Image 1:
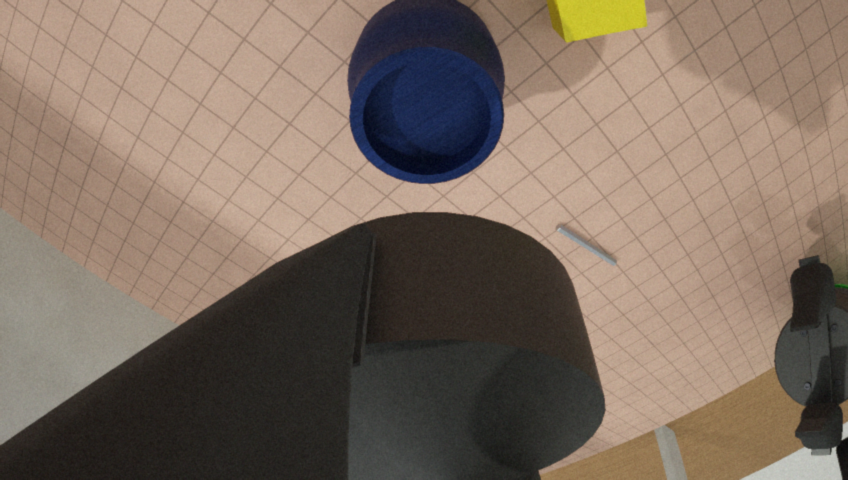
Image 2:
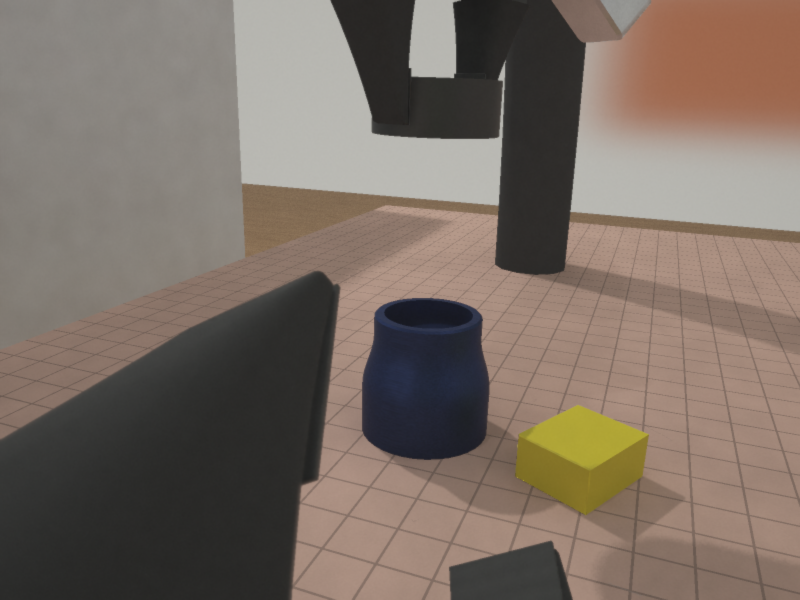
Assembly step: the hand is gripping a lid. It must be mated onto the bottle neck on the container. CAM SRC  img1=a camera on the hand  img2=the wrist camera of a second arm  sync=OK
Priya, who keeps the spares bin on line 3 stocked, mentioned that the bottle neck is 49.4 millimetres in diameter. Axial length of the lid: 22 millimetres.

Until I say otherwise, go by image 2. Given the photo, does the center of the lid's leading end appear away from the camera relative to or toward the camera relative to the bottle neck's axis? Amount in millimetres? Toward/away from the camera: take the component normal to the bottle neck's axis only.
0 mm
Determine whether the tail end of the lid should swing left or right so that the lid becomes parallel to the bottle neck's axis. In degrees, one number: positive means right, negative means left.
0
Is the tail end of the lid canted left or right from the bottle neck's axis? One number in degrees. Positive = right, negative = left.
0
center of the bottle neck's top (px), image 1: (426, 122)
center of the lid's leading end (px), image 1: (429, 327)
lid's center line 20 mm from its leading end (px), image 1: (430, 427)
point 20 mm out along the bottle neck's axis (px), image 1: (427, 154)
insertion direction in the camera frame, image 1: [0.00, -0.67, 0.74]
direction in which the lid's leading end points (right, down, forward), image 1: [0.00, -0.67, 0.75]
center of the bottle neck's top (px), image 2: (428, 313)
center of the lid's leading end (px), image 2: (435, 134)
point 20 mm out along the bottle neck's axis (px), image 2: (430, 270)
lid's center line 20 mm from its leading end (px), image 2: (437, 84)
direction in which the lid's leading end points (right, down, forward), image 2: [-0.03, 0.95, 0.30]
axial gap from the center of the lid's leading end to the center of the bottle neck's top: 79 mm
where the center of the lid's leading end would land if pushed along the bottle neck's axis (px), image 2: (428, 313)
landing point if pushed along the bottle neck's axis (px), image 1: (426, 122)
